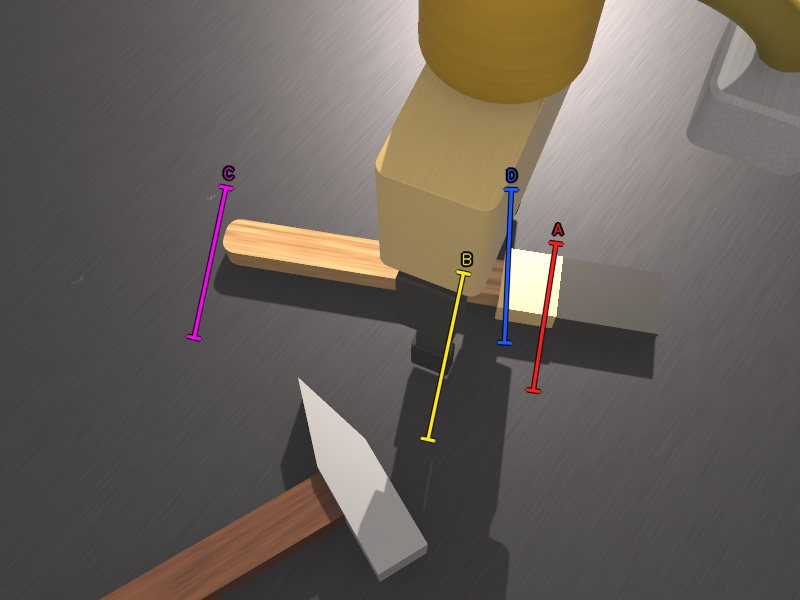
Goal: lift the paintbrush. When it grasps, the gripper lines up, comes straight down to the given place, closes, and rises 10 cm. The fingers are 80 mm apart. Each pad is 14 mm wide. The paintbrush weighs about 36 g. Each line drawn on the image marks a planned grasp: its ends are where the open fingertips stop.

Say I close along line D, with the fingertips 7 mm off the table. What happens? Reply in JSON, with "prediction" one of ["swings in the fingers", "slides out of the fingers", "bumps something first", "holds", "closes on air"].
{"prediction": "holds"}
